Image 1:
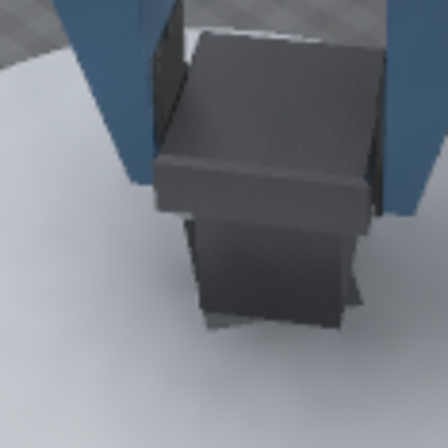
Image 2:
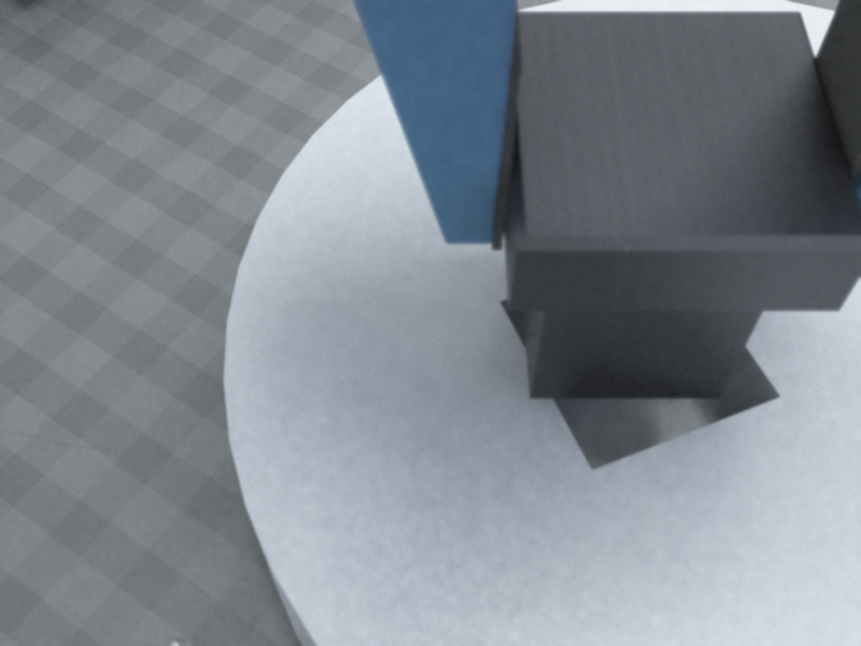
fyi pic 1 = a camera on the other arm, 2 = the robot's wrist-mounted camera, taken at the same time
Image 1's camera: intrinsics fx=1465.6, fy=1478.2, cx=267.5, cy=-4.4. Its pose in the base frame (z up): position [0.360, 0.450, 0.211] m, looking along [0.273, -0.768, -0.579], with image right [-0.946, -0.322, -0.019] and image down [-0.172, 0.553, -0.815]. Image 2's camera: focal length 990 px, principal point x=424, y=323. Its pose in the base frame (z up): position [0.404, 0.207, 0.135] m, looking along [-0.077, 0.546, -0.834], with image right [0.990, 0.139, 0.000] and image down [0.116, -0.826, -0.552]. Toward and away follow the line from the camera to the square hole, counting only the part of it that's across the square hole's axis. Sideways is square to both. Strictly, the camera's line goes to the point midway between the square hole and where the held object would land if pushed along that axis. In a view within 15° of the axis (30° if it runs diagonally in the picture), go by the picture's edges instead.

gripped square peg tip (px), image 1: x=282, y=268
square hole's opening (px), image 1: x=270, y=260
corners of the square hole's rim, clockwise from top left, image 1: x=182, y=219, x=327, y=196, x=364, y=304, x=206, y=331
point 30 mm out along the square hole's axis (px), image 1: x=266, y=128
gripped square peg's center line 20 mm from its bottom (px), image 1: x=280, y=181
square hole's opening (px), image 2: x=635, y=347
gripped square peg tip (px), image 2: x=614, y=320
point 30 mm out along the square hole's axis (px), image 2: x=686, y=196
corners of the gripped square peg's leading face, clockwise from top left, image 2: x=519, y=248, x=690, y=248, x=718, y=398, x=529, y=398
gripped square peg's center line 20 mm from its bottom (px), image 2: x=642, y=222
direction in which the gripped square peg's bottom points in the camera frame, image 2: [0.00, 0.55, 0.83]
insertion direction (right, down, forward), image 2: [0.00, 0.55, 0.83]
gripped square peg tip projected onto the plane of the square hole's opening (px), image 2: x=612, y=327
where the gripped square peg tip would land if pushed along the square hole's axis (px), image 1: x=282, y=275
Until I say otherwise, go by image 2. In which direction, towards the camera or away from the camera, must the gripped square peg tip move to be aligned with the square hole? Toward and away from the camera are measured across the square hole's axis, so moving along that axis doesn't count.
towards
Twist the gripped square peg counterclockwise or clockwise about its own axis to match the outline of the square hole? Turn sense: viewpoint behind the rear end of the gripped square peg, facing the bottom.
counterclockwise
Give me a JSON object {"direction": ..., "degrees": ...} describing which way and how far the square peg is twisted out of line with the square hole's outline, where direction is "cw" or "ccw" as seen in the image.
{"direction": "cw", "degrees": 22}
